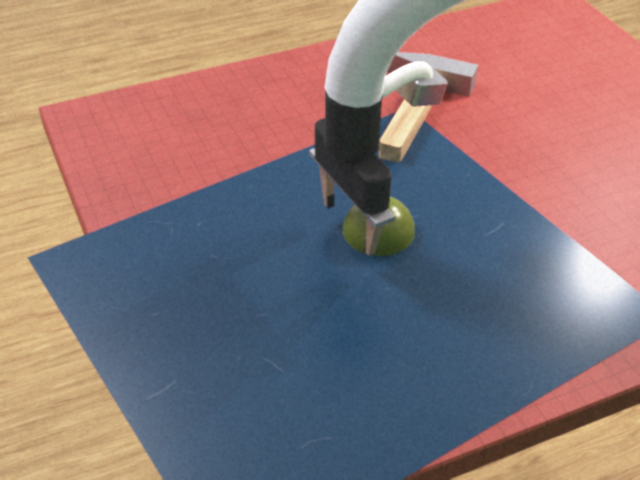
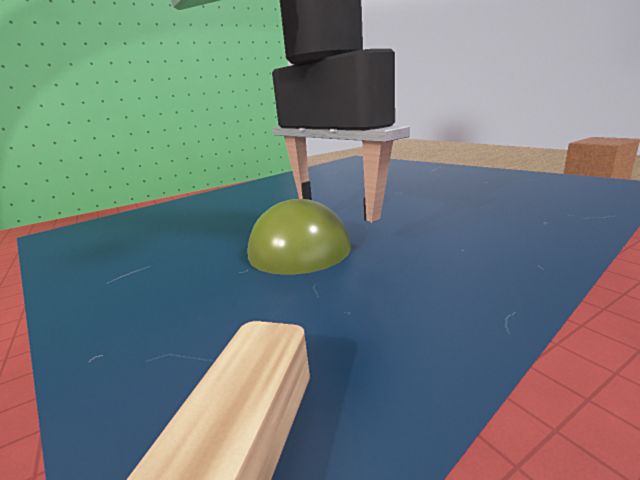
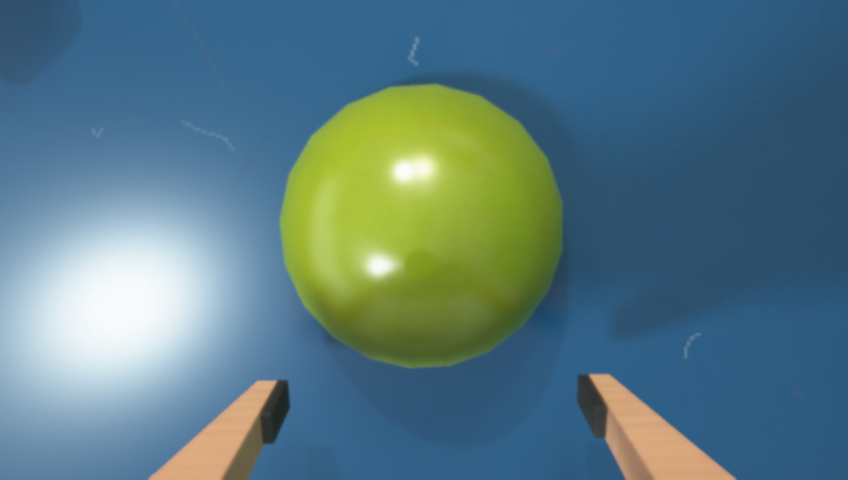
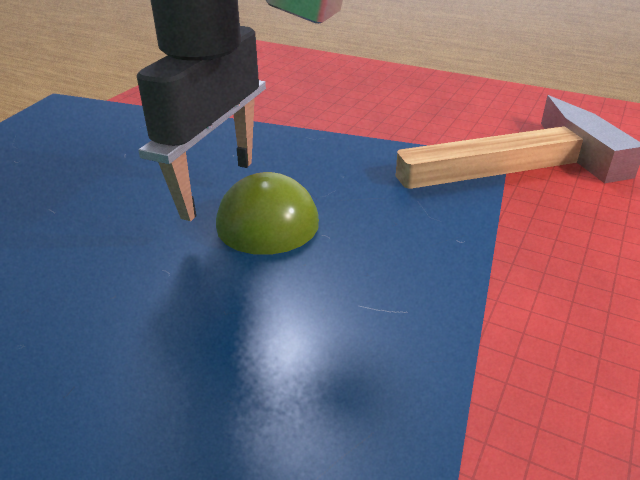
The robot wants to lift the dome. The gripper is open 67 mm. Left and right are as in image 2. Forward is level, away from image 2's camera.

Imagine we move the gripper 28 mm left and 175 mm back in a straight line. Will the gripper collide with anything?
Yes
